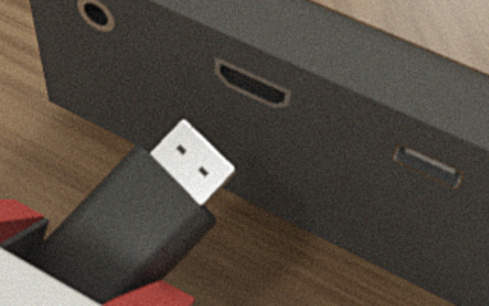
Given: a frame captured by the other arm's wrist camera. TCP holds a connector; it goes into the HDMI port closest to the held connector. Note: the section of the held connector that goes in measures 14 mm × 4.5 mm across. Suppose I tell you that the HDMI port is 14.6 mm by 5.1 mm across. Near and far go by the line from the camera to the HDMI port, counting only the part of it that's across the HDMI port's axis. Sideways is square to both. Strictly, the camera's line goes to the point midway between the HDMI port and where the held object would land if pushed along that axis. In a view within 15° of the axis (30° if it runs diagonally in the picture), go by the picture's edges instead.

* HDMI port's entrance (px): [251, 85]
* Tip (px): [211, 146]
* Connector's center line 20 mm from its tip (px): [137, 224]
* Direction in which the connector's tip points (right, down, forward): [0.69, -0.72, 0.04]
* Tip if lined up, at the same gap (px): [211, 142]
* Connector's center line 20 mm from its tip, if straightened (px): [154, 227]
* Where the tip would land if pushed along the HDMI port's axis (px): [251, 89]
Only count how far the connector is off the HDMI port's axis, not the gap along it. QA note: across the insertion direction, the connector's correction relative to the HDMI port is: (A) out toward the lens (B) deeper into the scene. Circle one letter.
A
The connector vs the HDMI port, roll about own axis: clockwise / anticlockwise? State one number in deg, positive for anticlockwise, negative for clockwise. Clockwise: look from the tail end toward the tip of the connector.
0
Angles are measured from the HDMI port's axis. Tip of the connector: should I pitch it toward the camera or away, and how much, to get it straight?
Away, 32°
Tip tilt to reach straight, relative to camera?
32° away from the camera.
